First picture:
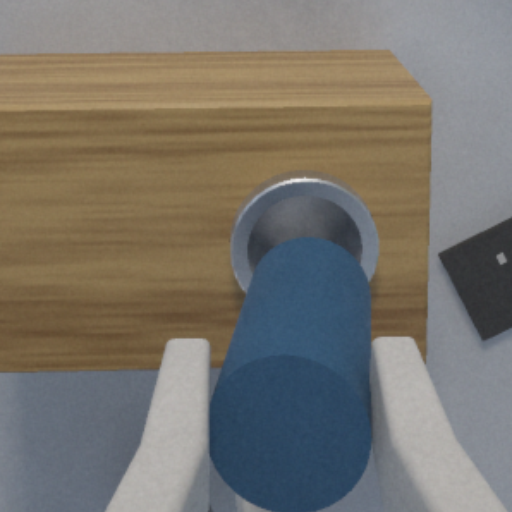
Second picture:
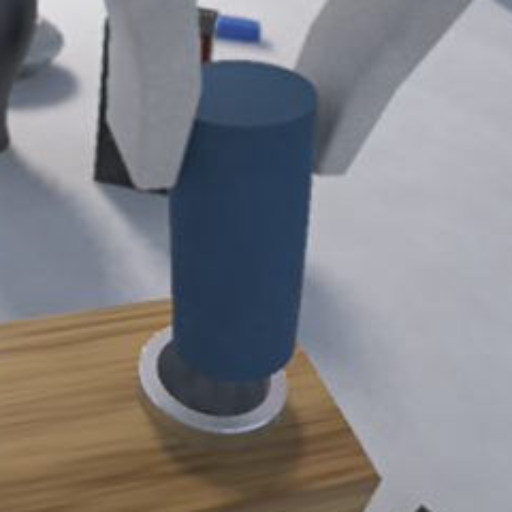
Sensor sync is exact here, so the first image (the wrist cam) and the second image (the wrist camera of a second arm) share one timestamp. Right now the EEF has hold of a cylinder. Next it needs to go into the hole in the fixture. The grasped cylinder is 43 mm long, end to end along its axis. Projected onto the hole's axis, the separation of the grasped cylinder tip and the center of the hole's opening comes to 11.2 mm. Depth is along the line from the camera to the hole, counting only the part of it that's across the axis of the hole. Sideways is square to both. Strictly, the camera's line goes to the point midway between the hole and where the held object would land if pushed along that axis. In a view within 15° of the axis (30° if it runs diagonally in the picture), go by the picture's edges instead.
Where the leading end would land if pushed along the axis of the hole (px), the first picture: x=304, y=267
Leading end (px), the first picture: x=309, y=296
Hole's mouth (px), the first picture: x=304, y=250
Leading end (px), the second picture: x=234, y=337
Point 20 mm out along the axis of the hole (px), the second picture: x=237, y=282
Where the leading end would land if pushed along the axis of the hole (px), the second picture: x=221, y=385
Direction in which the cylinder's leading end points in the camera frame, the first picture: [0.12, -0.09, 0.99]
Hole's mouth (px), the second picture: x=214, y=372
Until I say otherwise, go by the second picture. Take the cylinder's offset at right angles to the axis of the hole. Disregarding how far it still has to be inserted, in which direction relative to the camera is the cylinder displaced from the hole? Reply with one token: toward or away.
toward
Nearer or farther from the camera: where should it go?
farther
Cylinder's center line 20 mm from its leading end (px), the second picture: x=238, y=235
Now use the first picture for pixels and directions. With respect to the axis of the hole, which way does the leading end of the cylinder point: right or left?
Right
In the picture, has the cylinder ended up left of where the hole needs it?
Yes
